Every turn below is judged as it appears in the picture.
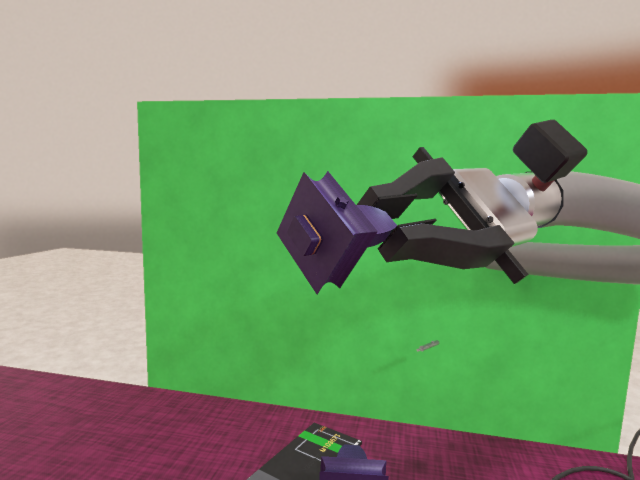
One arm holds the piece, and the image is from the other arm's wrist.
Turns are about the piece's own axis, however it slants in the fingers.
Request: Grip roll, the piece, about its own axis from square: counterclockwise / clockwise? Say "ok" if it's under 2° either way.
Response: Counterclockwise
